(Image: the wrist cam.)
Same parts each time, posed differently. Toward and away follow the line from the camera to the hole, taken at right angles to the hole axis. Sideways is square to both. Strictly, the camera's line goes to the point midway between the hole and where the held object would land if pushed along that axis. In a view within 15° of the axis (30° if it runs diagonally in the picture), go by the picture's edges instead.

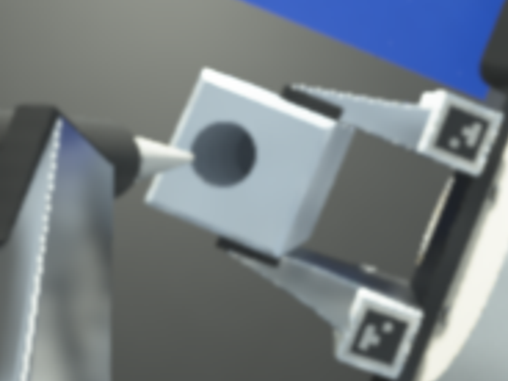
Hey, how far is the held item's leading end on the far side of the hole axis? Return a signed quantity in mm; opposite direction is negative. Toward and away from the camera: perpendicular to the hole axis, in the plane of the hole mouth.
+2.1
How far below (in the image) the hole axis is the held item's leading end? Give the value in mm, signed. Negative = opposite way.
+0.9

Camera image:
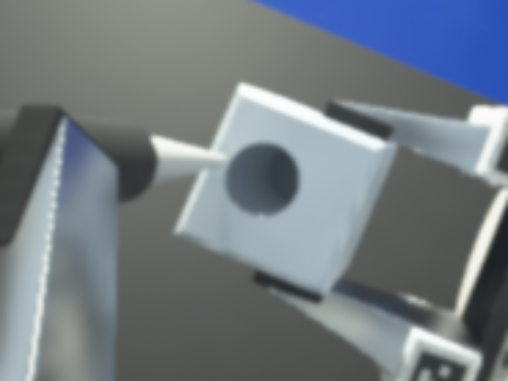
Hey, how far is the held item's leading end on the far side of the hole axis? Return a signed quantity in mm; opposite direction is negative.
+8.5
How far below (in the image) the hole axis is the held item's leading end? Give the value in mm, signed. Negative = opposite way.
-5.0

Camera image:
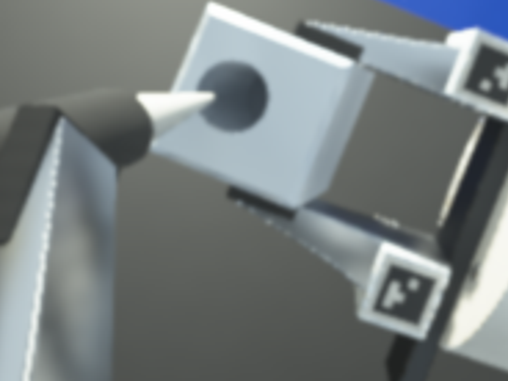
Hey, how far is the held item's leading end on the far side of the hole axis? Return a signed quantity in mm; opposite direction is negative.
+4.3
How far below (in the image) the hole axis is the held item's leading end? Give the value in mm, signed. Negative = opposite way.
+0.7

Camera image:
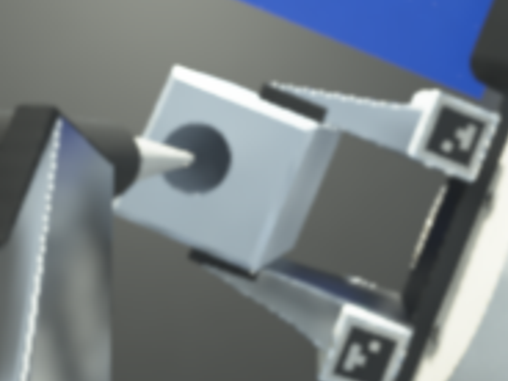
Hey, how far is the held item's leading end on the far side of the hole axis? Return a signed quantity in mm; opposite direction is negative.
0.0
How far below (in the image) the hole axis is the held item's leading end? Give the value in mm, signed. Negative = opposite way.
0.0

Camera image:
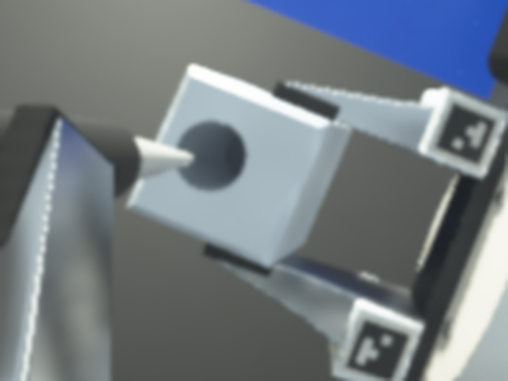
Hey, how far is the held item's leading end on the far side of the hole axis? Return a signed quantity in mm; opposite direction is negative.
+2.7
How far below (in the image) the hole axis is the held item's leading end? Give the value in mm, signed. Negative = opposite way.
+0.6

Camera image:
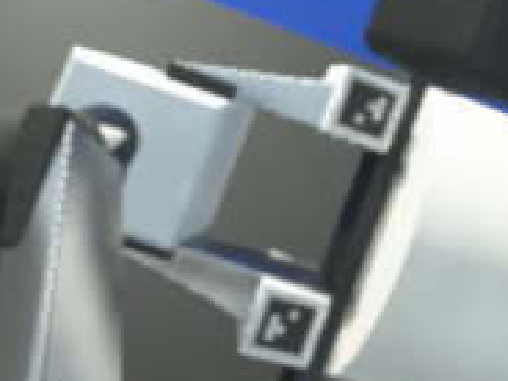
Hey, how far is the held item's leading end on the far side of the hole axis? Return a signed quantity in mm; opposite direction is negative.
-5.6
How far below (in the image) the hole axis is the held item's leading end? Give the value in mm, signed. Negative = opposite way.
-0.8

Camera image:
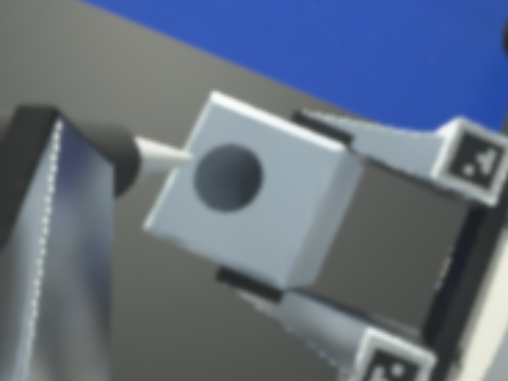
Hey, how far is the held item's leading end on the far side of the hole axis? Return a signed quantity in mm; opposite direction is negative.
+6.1
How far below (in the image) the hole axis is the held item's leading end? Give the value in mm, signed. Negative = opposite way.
-0.7

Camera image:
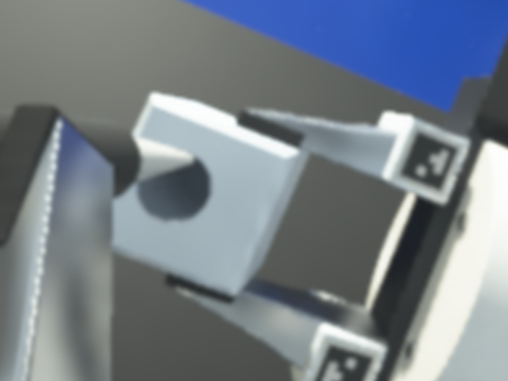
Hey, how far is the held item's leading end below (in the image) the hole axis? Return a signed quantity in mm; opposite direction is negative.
-6.5
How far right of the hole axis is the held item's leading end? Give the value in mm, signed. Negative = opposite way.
+4.5
